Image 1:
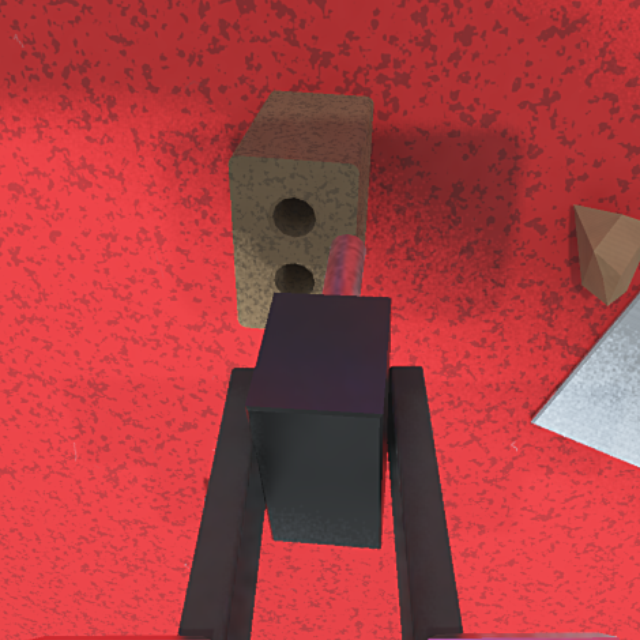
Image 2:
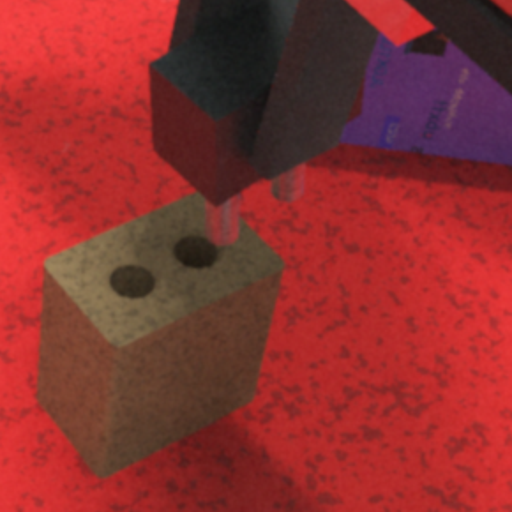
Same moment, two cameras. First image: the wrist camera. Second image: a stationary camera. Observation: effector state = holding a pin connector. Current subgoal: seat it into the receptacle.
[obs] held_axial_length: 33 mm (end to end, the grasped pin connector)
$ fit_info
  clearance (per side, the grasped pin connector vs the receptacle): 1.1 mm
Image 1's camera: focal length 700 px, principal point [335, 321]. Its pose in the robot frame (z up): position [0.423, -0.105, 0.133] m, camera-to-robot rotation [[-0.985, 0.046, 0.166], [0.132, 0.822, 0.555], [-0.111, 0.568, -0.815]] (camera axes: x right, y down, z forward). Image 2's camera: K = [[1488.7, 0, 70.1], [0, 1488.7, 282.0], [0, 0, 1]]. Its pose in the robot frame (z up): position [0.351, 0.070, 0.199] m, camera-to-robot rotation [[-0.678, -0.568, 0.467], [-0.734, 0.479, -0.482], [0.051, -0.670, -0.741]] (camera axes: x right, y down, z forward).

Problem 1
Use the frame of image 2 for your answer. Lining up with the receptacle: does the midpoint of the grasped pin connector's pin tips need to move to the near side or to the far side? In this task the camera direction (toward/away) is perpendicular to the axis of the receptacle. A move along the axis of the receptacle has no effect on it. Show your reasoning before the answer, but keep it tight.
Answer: Image 2: tip at [254, 211], receptacle at [165, 263]
Image 1: tip at [349, 282], receptacle at [293, 252]
Let g be the gap along the axis, d the offset away from image 2's camera, and s the offset to the right in image 2
s ≈ 11.6 mm
In image 2 it looks 9.1 mm out along the axis: 0.69 g + 0.73 d - 0.03 s = 9.1
In image 1 it looks 1.6 mm out along the axis: 0.51 g - 0.4 d - 0.76 s = 1.6
Solving: g = 17.6 mm, d = -3.7 mm
Answer: Far side
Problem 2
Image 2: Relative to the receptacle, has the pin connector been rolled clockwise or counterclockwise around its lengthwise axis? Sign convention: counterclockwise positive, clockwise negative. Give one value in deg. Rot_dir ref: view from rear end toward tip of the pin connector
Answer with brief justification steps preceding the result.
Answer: Across its tip, its midline runs from [209, 240] to [298, 182]
Matched to the receptacle, that would run from [207, 238] to [300, 183]
So it's rolled about 3° counterclockwise
Answer: 3
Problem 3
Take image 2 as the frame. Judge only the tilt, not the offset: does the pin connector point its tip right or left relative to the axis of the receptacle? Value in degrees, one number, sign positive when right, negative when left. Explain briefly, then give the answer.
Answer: Tip at [254, 211]
30 mm back along its center line: [259, 59]
If it were straight, that would be at [288, 43]
The difference has a component of 26.4 px left
At about 7.99 px/mm, that's 26.4 / 7.99 = 3.3 mm
Its rear end leans asin(3.3 / 30) = 6° that way, so its tip points right
Answer: 6
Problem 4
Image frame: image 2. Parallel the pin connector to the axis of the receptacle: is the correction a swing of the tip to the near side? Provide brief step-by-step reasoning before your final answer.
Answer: Tip at [254, 211]
30 mm back along its center line: [259, 59]
If it were straight, that would be at [288, 43]
The difference has a component of 17.5 px to the near side
At about 4.98 px/mm, that's 17.5 / 4.98 = 3.5 mm
Its rear end leans asin(3.5 / 30) = 7° that way, so its tip points to the far side
Answer: Yes
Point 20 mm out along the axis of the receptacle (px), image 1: [271, 321]
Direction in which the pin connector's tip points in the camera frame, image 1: [0.11, -0.69, 0.71]
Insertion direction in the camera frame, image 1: [0.11, -0.57, 0.82]
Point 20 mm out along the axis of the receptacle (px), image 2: [178, 167]
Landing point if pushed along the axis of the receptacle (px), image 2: [238, 293]
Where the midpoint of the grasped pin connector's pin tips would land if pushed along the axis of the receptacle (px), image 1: [359, 225]
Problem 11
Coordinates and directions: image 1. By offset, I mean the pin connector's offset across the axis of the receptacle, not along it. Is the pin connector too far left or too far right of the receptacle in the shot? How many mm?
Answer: Right, 9.2 mm
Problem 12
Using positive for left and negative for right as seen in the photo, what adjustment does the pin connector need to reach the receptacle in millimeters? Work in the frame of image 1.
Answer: +9.2 mm
